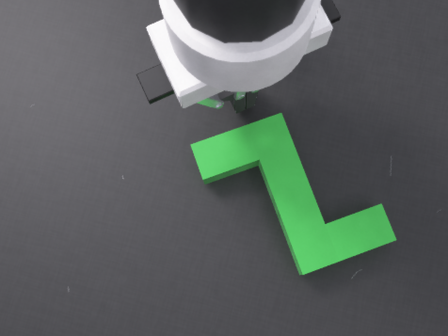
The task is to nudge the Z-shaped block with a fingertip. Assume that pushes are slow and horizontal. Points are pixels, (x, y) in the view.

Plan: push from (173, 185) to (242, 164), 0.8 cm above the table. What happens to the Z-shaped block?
It slides, and turns clockwise by about 15° (seen from above).
